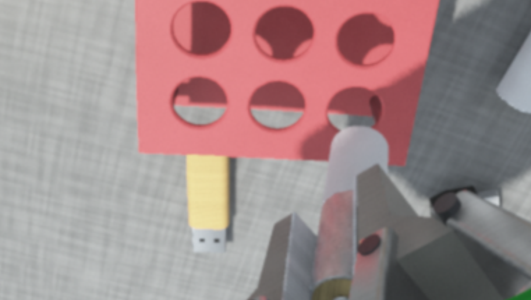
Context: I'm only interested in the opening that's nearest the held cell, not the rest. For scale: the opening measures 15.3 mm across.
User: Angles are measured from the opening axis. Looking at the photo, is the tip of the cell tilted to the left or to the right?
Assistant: To the right.
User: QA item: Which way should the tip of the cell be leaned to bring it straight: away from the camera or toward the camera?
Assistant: The tip should be leaned 3° away from the camera.
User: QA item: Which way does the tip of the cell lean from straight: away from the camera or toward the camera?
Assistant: The tip leans 3° toward the camera.
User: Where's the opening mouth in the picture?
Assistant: (355, 112)
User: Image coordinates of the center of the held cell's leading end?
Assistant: (359, 148)
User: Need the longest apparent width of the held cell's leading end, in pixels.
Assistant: 57
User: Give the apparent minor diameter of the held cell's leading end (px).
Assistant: 45
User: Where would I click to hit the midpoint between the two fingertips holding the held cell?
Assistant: (351, 227)
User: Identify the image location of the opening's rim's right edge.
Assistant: (382, 106)
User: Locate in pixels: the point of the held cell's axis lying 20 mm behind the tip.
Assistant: (354, 201)
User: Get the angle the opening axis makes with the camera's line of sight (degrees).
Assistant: 29
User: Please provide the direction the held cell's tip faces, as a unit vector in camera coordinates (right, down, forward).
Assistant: [0.03, -0.70, 0.71]
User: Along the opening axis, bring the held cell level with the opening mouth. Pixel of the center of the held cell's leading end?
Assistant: (352, 109)
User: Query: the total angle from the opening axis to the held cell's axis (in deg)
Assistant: 11
